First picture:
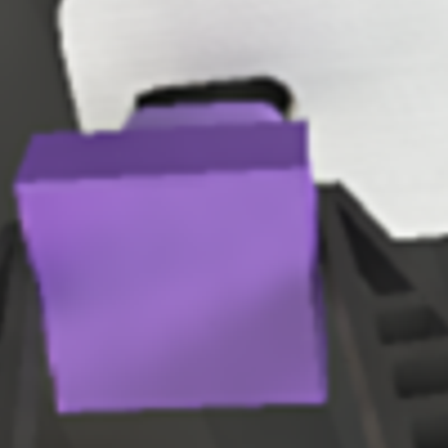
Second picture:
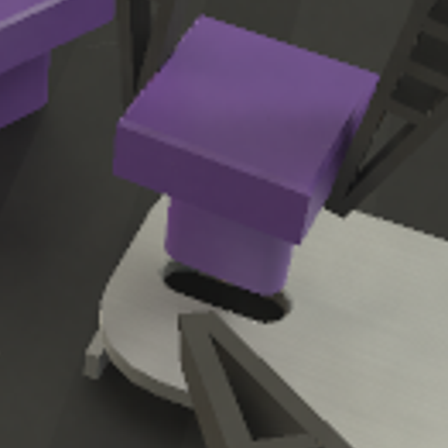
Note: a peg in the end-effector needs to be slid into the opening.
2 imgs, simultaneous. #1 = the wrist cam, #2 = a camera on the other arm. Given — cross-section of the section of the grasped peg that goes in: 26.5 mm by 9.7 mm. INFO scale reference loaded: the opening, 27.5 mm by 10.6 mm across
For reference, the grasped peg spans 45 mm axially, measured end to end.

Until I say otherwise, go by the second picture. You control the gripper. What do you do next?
Roll the peg 3.1° counterclockwise, as seen from its tail end. Move the peg 1.0 mm right and 0.6 mm to the near side. Then guide it straight in.
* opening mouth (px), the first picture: (212, 111)
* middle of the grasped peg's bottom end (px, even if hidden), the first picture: (202, 128)
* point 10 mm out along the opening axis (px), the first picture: (207, 141)
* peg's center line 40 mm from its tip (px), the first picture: (180, 276)
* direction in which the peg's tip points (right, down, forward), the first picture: [0.05, -0.43, 0.90]
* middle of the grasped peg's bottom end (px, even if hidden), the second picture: (224, 264)
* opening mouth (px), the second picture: (225, 287)
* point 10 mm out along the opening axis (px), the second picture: (230, 254)
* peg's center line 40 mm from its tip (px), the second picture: (248, 117)
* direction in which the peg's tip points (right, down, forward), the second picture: [-0.02, 0.73, 0.68]
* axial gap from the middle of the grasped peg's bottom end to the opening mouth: 6.1 mm
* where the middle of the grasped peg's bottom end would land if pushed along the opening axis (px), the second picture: (221, 284)
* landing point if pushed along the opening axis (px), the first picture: (205, 110)
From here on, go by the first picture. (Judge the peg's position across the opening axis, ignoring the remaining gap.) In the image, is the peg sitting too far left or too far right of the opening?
Left
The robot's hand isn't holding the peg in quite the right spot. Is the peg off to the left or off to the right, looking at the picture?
It's off to the left.
